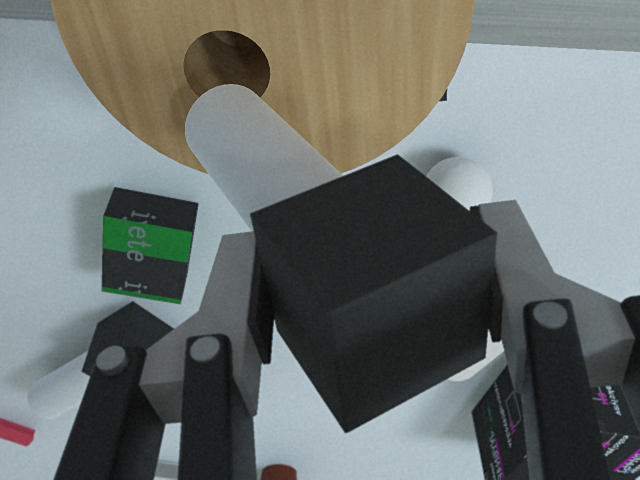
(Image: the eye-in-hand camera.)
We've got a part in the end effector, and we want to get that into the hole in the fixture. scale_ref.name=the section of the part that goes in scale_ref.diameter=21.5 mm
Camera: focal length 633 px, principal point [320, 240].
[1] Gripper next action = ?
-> Swing the part's tail end 25.2° left and 14.3° away from the camera, pivoting on its leading end. Move the part 2.7 mm left and 6.0 mm toward the camera. Then push it straight in.
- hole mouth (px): [227, 71]
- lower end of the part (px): [226, 125]
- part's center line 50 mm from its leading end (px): [319, 229]
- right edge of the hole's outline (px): [269, 82]
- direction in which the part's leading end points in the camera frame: [-0.47, -0.53, 0.71]
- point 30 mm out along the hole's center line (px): [212, 136]
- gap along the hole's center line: 15.4 mm
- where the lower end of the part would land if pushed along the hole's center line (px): [233, 93]
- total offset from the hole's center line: 6.6 mm
